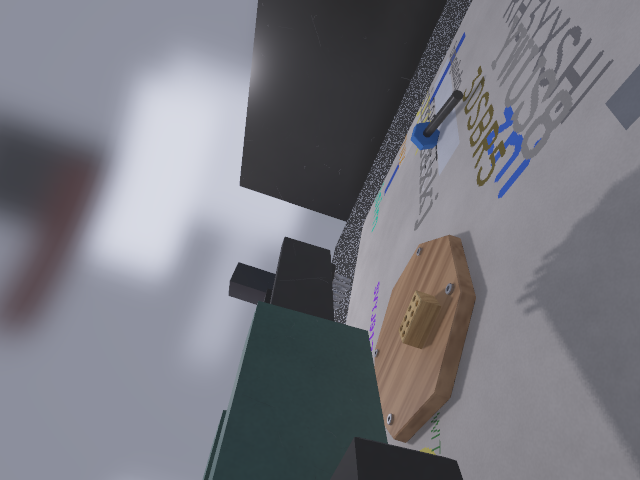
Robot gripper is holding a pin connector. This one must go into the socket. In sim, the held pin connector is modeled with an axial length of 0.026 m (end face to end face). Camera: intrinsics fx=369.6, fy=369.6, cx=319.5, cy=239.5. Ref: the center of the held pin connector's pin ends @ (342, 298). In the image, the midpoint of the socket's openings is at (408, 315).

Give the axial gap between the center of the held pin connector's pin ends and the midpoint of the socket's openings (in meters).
0.0307 m
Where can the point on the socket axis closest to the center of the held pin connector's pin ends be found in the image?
(342, 294)
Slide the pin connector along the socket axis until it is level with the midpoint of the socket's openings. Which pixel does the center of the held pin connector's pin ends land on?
(410, 320)
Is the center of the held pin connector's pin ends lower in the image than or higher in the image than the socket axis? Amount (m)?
lower, 0.0018 m
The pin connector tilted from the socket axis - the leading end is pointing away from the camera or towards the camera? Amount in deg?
away, 3 degrees
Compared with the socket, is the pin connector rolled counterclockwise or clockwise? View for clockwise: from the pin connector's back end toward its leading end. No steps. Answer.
clockwise
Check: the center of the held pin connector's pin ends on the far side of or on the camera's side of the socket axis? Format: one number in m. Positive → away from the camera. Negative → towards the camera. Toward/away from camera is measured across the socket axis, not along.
-0.0038
